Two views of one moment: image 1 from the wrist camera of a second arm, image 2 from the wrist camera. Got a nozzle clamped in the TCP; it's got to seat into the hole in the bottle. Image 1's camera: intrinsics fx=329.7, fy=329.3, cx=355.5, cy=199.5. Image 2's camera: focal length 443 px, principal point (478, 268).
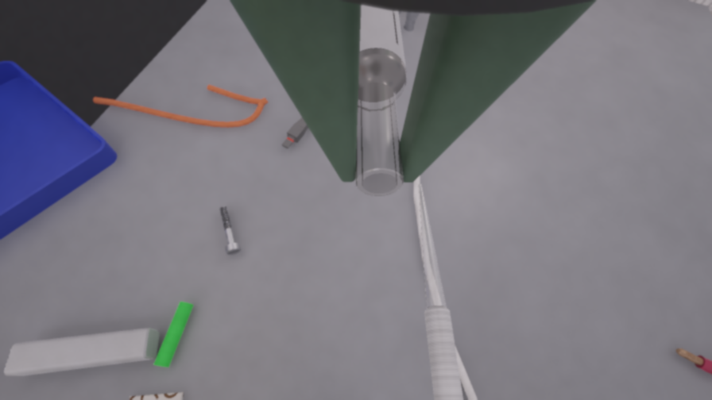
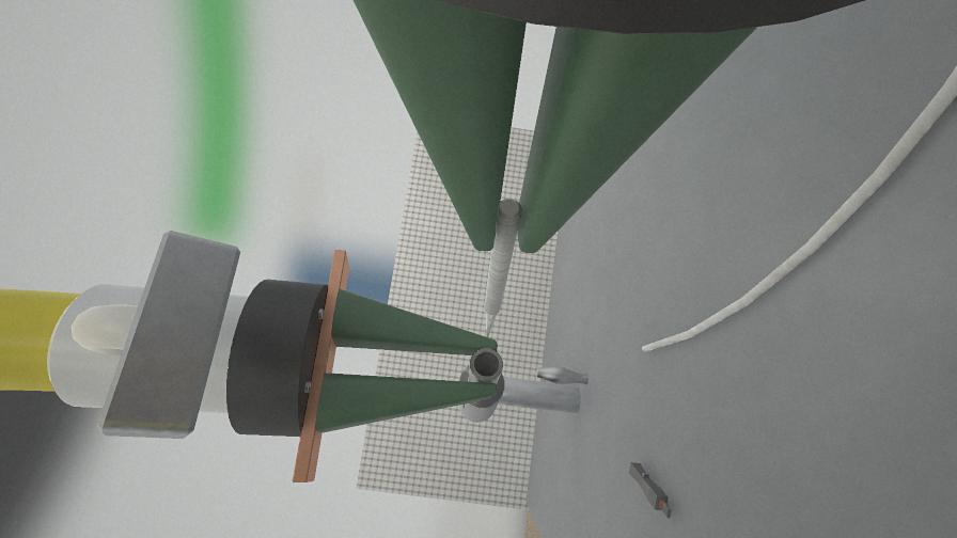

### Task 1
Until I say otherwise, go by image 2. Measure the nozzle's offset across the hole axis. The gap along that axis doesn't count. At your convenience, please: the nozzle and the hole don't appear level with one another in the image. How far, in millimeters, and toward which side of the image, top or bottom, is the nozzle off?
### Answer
Toward the top, 14.1 mm
